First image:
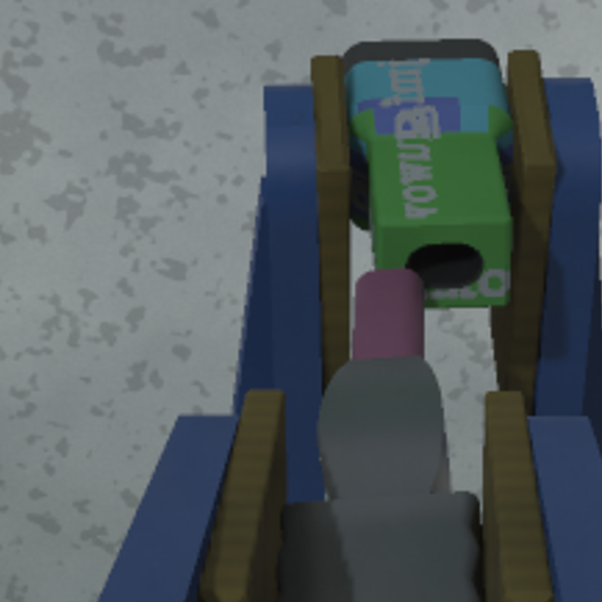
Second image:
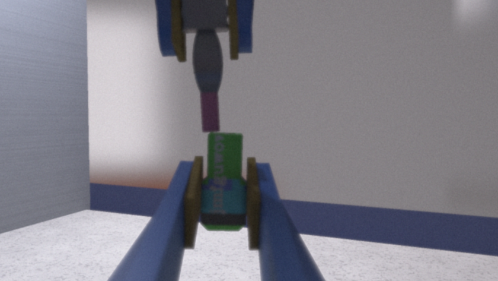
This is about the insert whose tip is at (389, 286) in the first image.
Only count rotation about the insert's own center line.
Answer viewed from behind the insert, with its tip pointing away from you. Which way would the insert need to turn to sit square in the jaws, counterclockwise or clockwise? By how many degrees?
6° clockwise
